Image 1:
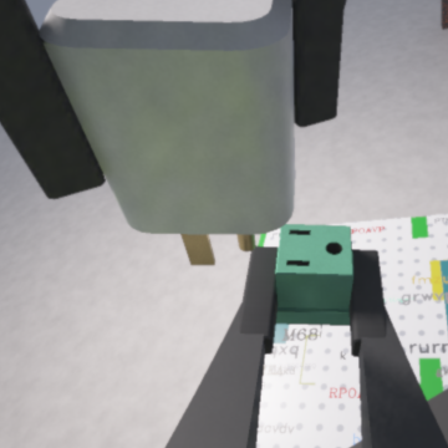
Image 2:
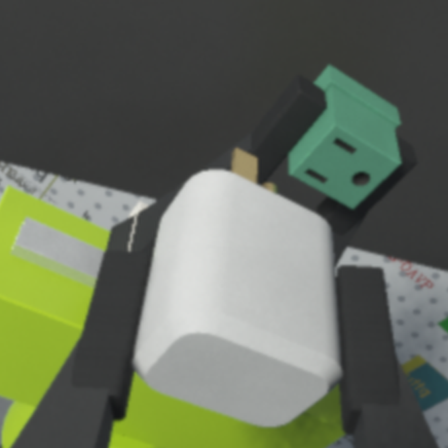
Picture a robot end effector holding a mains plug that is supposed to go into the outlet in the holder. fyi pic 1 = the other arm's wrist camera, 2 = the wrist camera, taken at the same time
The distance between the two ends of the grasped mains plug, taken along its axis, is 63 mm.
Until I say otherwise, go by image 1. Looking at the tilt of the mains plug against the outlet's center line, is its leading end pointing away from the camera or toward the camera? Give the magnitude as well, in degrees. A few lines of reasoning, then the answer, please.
Leading end at (226, 246)
50 mm back along its center line: (187, 69)
If it were straight, that would be at (187, 69)
The difference has a component of 0.0 px toward the camera
At about 2.58 px/mm, that's 0.0 / 2.58 = 0.0 mm
Its back end leans asin(0.0 / 50) = 0° that way
=> 0°
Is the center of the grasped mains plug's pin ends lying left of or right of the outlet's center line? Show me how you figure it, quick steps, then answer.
Leading end at (226, 246), outlet at (315, 247)
Gap along the axis ≈ 11.3 mm
Pushed straight in, it lands at (231, 271)
Its miss has a component of 85.3 px left
Scale that way ≈ 3.29 px/mm
Offset = 85.3 / 3.29 = 25.9 mm
=> left
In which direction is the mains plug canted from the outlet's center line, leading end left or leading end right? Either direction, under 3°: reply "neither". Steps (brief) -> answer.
Leading end at (226, 246)
50 mm back along its center line: (187, 69)
If it were straight, that would be at (187, 69)
The difference has a component of 0.0 px right
At about 5.55 px/mm, that's 0.0 / 5.55 = 0.0 mm
Its back end leans asin(0.0 / 50) = 0° that way
=> neither
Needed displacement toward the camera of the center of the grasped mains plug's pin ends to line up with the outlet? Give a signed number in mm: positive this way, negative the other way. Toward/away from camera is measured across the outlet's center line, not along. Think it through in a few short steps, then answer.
Image 1: leading end at (226, 246), outlet at (315, 247)
Image 2: leading end at (249, 179), outlet at (344, 169)
Let g be the gap along the axis, d the offset away from image 1's camera, and s the offset to the right in image 1
s ≈ -25.9 mm
In image 1 it looks -0.4 mm out along the axis: 0.65 g + 0.75 d + 0.12 s = -0.4
In image 2 it looks -0.4 mm out along the axis: 0.63 g - 0.64 d + 0.45 s = -0.4
Solving: g = 11.5 mm, d = -6.3 mm
=> -6.3
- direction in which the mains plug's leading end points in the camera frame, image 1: [-0.02, 0.66, 0.75]
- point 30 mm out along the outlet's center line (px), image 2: (352, 245)
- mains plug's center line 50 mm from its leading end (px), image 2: (240, 331)
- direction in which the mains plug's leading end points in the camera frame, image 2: [0.03, -0.71, 0.70]
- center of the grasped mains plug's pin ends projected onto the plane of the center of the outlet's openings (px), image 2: (251, 153)
